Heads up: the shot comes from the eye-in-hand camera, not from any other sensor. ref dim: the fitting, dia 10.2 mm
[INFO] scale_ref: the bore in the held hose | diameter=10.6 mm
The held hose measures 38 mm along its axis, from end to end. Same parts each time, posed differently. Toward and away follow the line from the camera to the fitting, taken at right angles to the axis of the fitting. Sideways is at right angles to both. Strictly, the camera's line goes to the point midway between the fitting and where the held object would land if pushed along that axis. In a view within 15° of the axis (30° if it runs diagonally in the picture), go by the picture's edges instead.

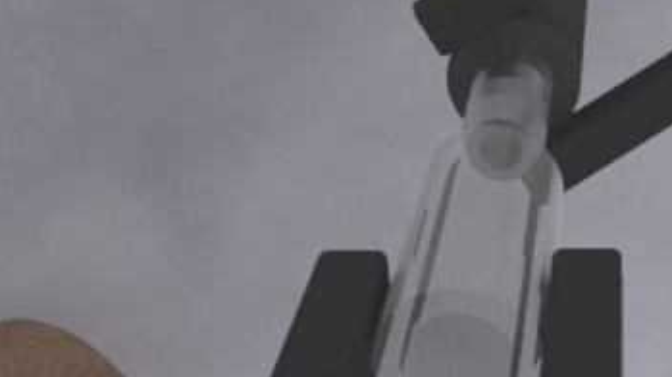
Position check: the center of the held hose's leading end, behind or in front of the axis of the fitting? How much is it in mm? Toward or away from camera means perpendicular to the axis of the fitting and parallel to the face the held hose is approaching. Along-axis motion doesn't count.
0.0 mm

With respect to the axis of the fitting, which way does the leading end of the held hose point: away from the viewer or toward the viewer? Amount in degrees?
0°

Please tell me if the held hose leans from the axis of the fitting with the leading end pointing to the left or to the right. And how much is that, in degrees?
0°

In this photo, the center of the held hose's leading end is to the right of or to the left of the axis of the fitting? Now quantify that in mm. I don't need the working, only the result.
0.0 mm

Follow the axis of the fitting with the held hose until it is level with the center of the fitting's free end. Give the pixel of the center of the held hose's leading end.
(500, 150)

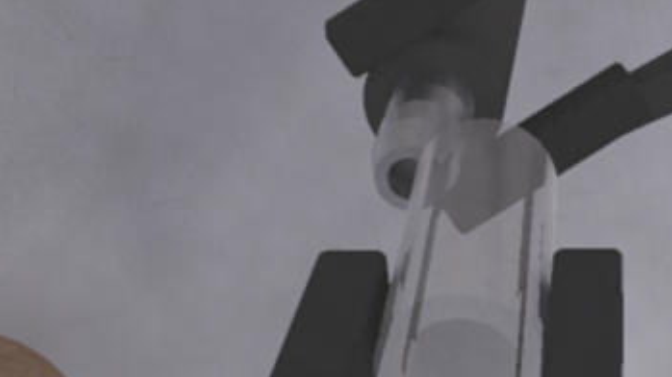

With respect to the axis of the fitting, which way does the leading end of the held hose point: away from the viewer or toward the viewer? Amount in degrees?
toward, 1°

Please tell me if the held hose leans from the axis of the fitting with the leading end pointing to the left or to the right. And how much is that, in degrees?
left, 2°

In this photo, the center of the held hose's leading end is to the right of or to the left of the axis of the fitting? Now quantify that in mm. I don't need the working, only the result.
right, 8.2 mm

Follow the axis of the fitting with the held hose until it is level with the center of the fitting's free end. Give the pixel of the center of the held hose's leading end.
(486, 181)

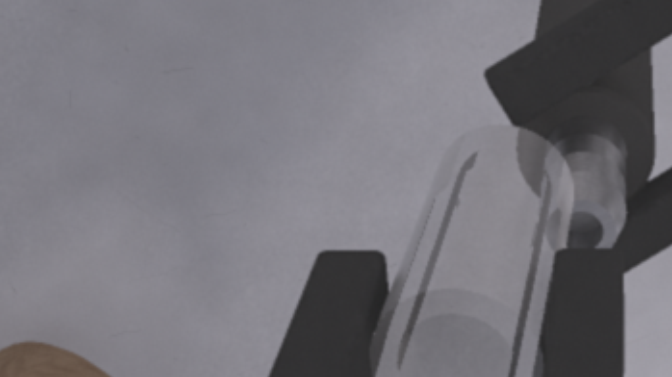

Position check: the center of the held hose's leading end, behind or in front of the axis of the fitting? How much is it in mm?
in front, 4.3 mm

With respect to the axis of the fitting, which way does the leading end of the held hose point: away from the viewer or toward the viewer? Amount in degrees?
0°

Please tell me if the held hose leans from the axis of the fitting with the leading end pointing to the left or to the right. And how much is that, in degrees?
right, 2°

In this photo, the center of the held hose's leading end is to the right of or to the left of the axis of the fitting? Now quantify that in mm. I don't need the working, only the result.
left, 9.1 mm

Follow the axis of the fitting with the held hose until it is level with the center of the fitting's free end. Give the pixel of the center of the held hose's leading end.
(504, 187)

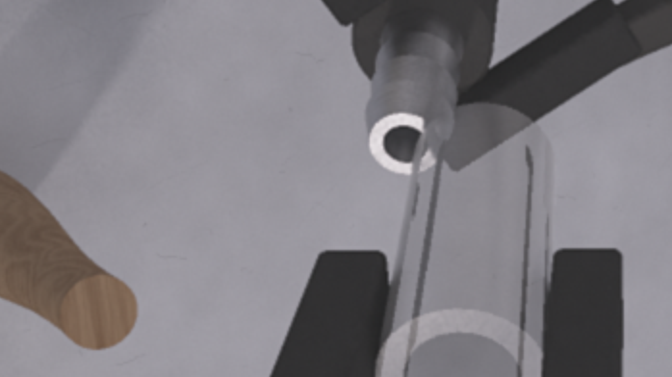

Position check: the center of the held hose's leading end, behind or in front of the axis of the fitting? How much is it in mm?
in front, 1.7 mm

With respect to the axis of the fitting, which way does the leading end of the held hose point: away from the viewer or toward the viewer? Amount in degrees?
away, 3°

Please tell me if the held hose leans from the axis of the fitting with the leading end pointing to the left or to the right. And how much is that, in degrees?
0°

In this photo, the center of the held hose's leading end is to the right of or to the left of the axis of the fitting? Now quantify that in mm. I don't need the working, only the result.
right, 9.0 mm

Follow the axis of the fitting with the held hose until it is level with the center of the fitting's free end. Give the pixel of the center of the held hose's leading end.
(487, 143)

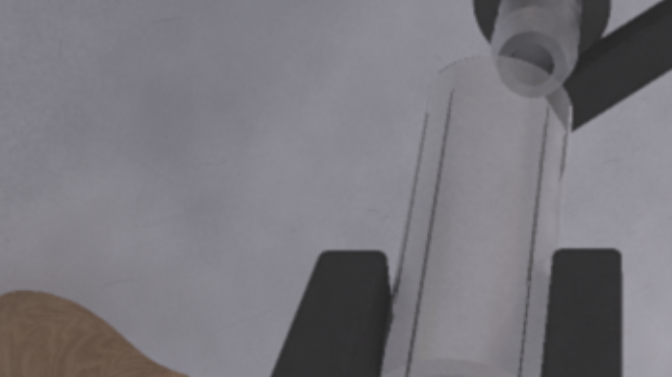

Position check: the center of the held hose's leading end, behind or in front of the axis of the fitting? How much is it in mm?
behind, 0.7 mm

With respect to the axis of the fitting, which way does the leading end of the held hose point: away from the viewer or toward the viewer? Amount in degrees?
toward, 25°

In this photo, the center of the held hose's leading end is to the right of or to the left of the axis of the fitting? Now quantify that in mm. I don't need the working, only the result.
left, 2.7 mm

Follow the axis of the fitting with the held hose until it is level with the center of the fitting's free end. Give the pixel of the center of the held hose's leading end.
(507, 66)

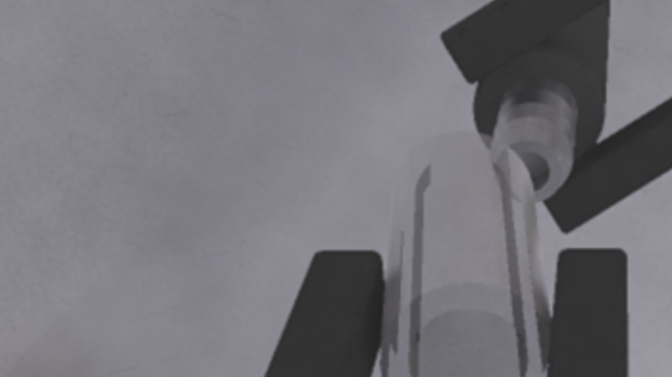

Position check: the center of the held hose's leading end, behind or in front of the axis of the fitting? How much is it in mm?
0.0 mm

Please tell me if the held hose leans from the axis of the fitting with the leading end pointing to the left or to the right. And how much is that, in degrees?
left, 7°

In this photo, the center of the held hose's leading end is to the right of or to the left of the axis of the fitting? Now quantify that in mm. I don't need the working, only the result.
left, 6.7 mm

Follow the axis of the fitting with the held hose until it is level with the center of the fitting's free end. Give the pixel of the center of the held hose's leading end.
(473, 159)

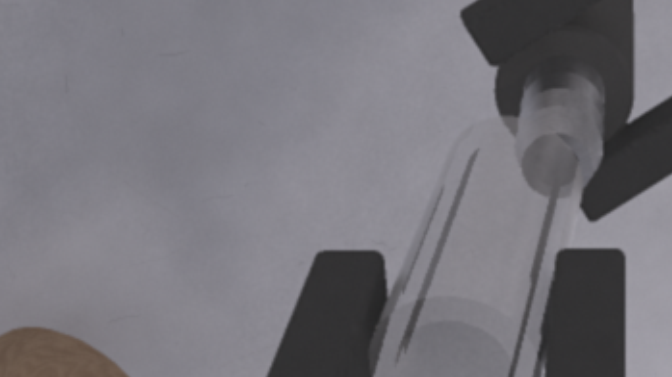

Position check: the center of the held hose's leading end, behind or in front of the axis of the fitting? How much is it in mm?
behind, 1.1 mm

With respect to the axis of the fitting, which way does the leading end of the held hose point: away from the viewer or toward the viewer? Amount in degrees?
toward, 3°

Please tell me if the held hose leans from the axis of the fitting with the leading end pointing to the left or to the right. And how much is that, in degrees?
right, 4°

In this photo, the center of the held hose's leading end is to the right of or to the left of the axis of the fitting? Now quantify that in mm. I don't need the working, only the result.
left, 4.6 mm

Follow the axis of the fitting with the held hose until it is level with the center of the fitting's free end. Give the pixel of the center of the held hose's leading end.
(514, 169)

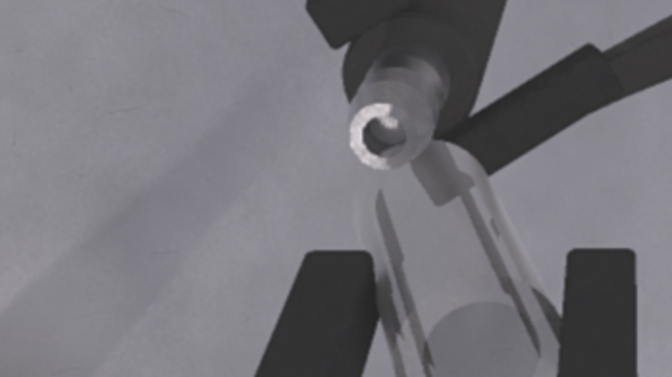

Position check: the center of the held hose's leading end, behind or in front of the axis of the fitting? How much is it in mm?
behind, 2.6 mm

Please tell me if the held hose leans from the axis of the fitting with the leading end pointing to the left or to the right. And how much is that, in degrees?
left, 14°

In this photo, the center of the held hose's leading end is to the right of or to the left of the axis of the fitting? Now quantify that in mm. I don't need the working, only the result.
right, 6.9 mm

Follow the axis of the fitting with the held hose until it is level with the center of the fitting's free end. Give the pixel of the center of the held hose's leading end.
(432, 179)
